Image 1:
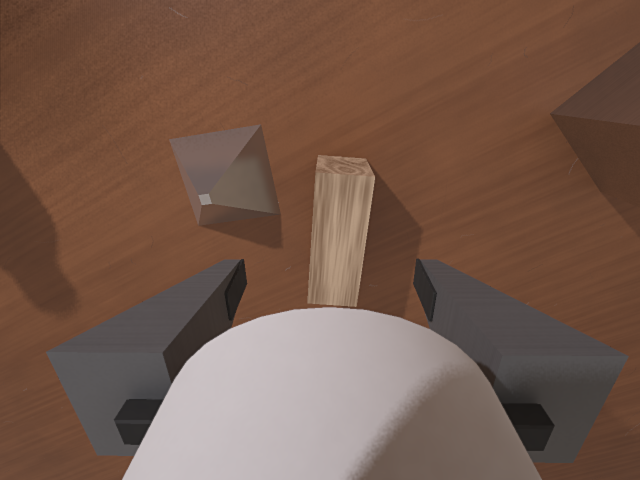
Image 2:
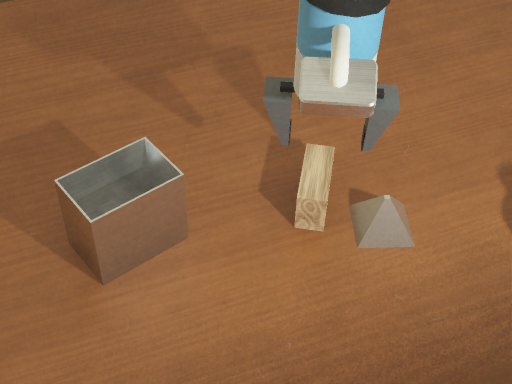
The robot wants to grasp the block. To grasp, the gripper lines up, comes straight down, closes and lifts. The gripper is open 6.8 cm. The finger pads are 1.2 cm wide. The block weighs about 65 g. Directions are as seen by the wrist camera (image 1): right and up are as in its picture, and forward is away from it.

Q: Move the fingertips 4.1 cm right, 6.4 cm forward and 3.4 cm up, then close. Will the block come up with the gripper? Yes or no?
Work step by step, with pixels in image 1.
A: Open fingertips: (337, 205) and (452, 204)
Their height above the table: 2.0 cm
Way in: a finger hits the block at (338, 229).
Answer: No
